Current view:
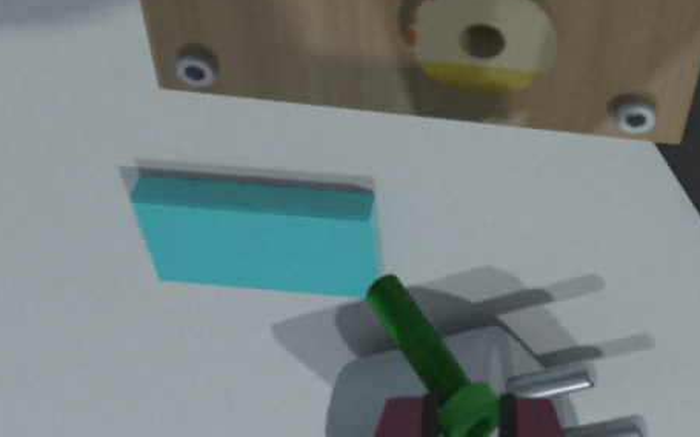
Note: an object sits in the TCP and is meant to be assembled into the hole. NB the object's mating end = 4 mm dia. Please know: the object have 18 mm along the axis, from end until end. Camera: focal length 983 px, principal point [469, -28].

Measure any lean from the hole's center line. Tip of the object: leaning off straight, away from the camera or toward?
Away
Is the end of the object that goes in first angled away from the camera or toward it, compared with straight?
away
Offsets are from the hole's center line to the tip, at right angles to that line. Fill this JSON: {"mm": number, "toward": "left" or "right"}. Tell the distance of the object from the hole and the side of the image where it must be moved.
{"mm": 5.8, "toward": "right"}
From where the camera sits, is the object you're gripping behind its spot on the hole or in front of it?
Behind
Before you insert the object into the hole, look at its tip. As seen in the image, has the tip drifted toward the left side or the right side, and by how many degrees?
The left side, 38 degrees
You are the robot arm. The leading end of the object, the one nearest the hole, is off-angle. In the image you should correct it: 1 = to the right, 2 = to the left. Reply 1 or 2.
1
